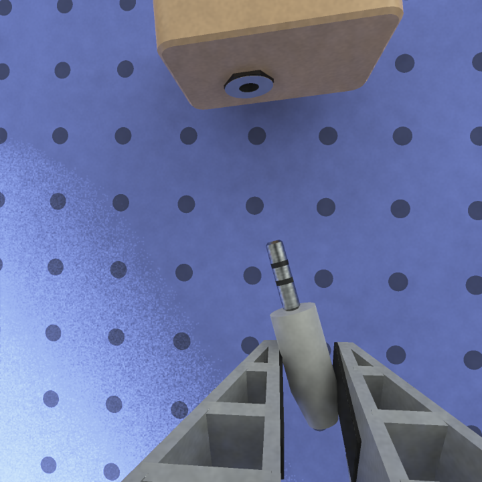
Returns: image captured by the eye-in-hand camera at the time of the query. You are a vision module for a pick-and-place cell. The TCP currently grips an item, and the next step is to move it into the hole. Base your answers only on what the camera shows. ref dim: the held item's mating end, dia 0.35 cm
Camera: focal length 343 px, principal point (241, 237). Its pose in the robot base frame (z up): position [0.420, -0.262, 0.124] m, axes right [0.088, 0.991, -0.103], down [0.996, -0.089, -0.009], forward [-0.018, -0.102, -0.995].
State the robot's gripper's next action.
Swing the item's back end 10 deg to the left, pivoting on its tip. Shift the item 2 mm to the left and 1 mm toward the viewer. Then guide it straight in.
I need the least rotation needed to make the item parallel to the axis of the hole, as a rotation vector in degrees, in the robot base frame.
[0, 0, -10]
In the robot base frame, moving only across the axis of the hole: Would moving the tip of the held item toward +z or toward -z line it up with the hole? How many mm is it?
+z, 1 mm
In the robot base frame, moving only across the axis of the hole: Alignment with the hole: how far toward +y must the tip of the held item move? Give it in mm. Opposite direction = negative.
-2
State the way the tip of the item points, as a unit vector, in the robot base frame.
[-0.98, -0.18, 0.00]
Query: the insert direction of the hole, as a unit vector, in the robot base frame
[-1.00, 0.00, 0.00]
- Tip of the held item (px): (273, 241)
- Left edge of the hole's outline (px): (239, 88)
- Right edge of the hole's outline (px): (259, 86)
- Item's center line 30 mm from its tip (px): (314, 388)
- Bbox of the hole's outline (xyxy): [239, 82, 259, 92]
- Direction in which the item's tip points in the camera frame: [-0.26, -0.96, 0.04]
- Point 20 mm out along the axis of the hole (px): (257, 187)
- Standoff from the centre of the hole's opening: 31 mm
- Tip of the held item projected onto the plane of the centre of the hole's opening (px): (259, 88)
